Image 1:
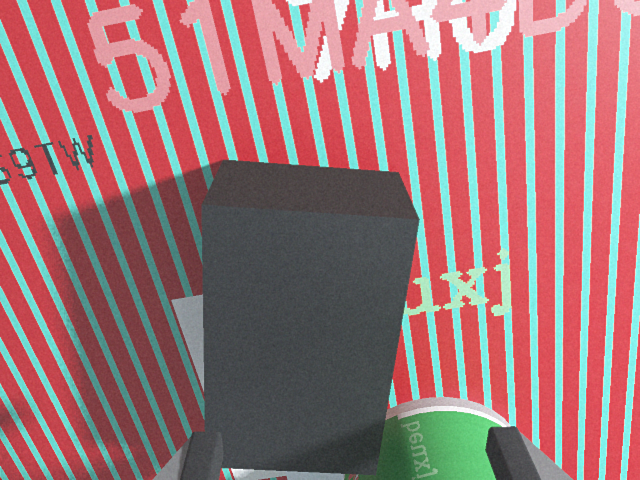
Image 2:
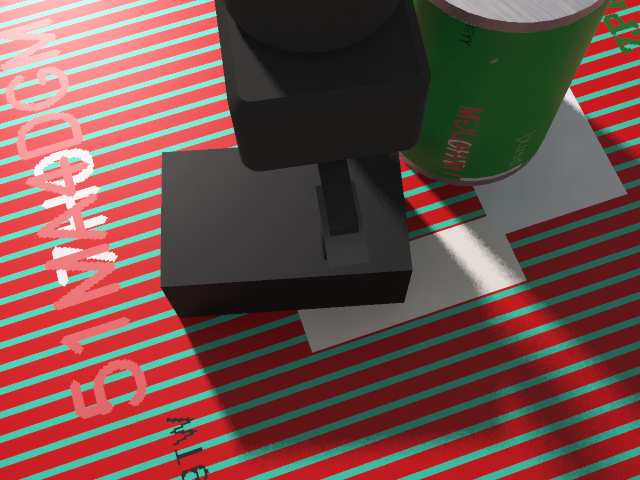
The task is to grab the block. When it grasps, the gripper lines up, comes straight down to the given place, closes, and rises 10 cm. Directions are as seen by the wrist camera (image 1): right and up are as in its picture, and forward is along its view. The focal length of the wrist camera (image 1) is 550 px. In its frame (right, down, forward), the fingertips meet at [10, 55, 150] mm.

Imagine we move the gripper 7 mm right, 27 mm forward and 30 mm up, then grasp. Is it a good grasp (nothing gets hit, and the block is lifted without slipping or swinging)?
No

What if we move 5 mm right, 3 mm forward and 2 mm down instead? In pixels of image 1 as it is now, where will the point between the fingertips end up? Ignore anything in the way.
[372, 443]

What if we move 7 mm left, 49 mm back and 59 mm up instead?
[333, 220]

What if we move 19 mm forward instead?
[350, 417]

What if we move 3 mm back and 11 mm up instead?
[355, 406]

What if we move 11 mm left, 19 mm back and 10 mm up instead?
[314, 427]

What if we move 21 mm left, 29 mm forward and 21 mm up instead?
[286, 342]
